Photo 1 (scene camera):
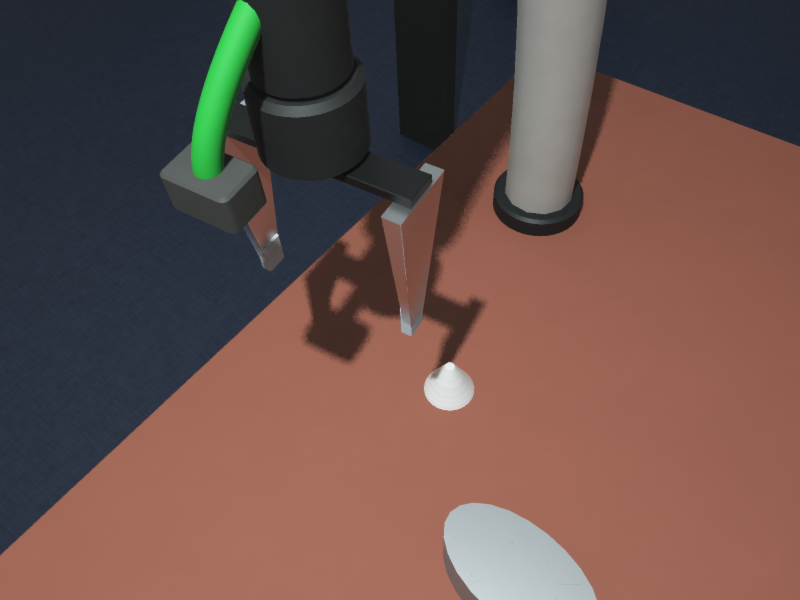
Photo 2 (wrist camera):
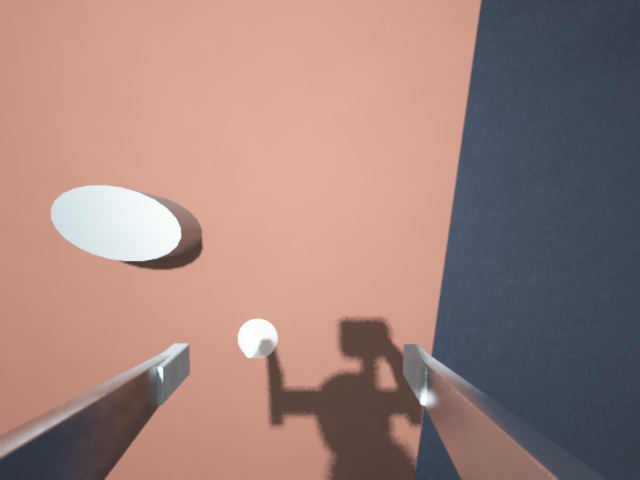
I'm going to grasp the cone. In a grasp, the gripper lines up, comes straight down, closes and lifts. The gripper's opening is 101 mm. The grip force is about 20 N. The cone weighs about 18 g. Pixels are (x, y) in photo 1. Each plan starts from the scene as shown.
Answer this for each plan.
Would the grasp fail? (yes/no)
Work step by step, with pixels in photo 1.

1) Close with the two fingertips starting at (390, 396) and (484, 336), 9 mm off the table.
Way in: clear.
The fingers overlap it by 7 mm from their tips.
They meet a corner or a slope.
That's too steep for friction to hold.
Answer: yes

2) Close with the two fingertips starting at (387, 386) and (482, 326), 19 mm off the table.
Way in: clear.
Between the pads: nothing. They close 5 mm to the side of it.
Answer: yes
